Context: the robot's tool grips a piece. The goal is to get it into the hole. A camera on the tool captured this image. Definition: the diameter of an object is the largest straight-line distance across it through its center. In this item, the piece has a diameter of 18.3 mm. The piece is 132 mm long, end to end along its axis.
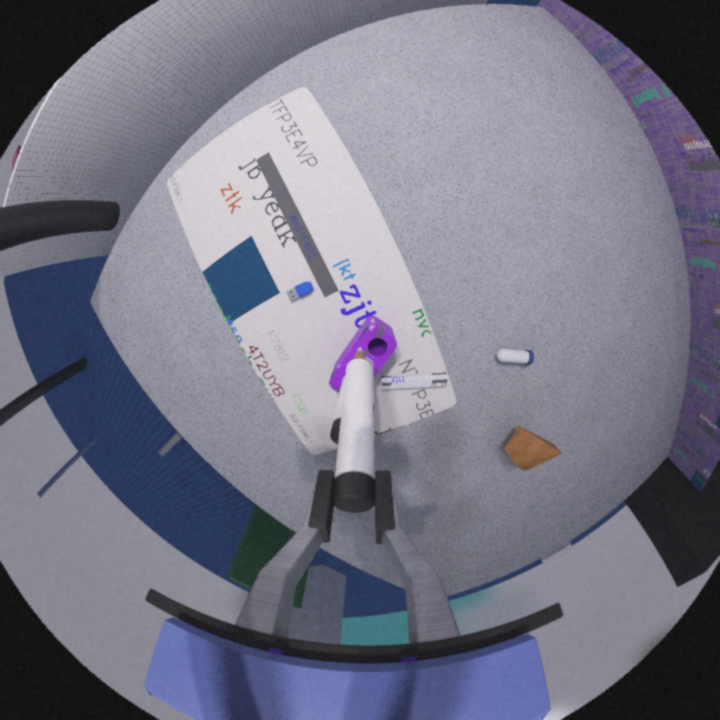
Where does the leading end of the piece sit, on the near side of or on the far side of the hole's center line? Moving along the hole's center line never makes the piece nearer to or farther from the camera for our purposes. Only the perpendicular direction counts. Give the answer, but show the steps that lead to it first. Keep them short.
Leading end at (360, 348), hole at (377, 347)
Gap along the axis ≈ 35.7 mm
Pushed straight in, it lands at (361, 336)
Its miss has a component of 10.7 px to the near side
Scale that way ≈ 1.01 px/mm
Offset = 10.7 / 1.01 = 10.6 mm
So: Near side
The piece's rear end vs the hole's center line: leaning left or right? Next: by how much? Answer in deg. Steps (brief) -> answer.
Leading end at (360, 348)
50 mm back along its center line: (358, 387)
If it were straight, that would be at (356, 374)
The difference has a component of 1.8 px right
At about 1.56 px/mm, that's 1.8 / 1.56 = 1.2 mm
Its rear end leans asin(1.2 / 50) = 1° that way, so its leading end points left
So: 1° right
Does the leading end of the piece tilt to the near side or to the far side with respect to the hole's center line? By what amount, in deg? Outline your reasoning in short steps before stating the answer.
Leading end at (360, 348)
50 mm back along its center line: (358, 387)
If it were straight, that would be at (356, 374)
The difference has a component of 14.0 px to the far side
At about 1.4 px/mm, that's 14.0 / 1.4 = 10.0 mm
Its rear end leans asin(10.0 / 50) = 12° that way, so its leading end points to the near side
So: 12° to the near side
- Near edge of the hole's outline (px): (377, 337)
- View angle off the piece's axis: 30°
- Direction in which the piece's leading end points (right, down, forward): [0.02, -0.54, 0.84]
